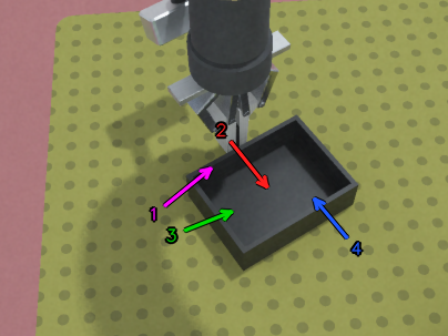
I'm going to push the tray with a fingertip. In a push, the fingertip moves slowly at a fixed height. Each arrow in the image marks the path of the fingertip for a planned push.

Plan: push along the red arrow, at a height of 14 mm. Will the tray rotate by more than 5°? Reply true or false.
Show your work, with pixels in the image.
The push goes from (231, 142) to (266, 186).
In the image, it goes mostly down.
The center of mass is at (270, 193).
The push's line passes through the center of mass.
Pushing down, through the center of mass, slides it with almost no turn.
Answer: false
